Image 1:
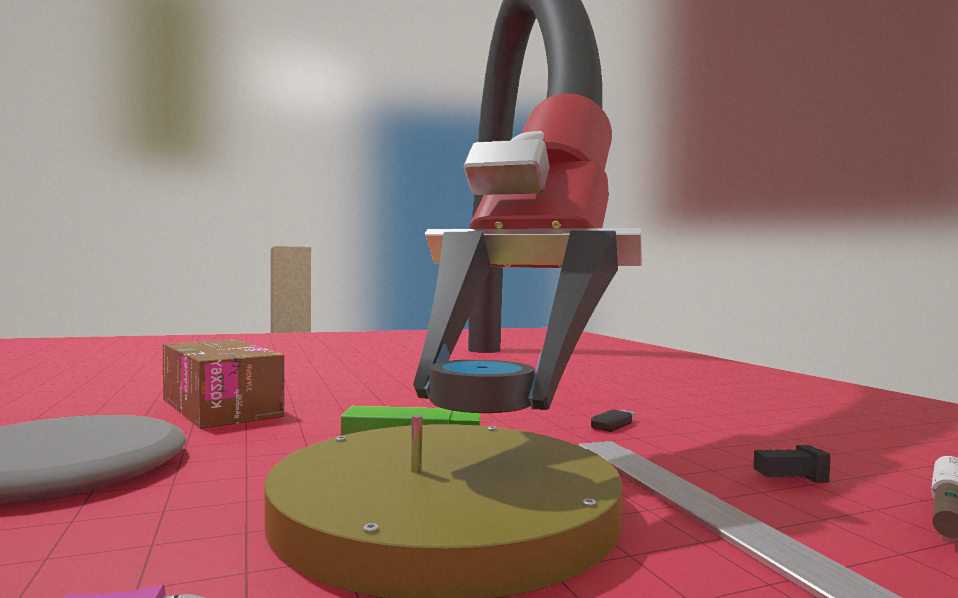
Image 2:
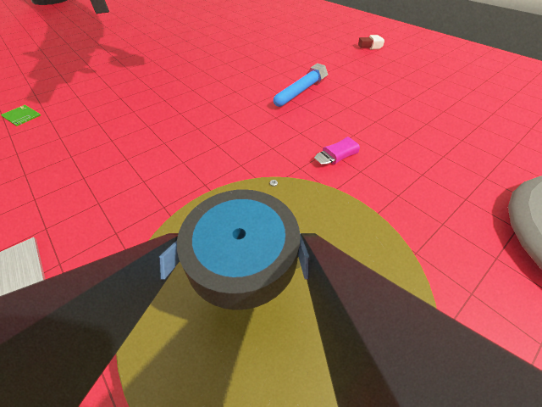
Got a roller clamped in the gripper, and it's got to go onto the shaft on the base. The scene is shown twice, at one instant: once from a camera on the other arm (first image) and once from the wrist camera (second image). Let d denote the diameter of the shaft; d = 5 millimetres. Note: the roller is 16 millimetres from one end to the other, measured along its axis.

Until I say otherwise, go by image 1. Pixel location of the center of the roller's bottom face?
(481, 400)
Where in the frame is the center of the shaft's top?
(417, 415)
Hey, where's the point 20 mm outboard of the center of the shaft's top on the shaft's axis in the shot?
(417, 372)
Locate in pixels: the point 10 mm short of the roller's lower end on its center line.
(482, 379)
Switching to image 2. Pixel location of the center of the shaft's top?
(299, 238)
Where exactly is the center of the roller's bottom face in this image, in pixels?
(242, 254)
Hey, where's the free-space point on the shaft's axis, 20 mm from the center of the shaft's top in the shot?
(303, 212)
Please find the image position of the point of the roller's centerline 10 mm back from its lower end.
(240, 241)
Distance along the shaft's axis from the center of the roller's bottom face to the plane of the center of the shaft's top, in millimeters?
6.6 mm
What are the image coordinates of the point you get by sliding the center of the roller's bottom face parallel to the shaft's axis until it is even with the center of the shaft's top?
(243, 262)
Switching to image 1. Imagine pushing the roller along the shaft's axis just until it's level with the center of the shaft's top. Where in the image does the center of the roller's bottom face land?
(481, 414)
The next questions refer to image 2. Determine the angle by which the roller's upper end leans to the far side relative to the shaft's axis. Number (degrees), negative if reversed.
0.0
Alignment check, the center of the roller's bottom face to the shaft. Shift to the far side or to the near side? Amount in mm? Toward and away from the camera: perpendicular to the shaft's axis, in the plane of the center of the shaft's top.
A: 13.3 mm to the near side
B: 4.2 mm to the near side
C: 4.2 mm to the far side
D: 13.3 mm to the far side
D
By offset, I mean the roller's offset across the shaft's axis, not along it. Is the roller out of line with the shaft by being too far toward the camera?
Yes
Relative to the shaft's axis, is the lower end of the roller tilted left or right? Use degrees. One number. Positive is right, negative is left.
+0.1
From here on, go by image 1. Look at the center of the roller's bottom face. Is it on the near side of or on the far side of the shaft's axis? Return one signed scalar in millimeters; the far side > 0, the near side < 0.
+2.0
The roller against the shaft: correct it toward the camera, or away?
toward the camera
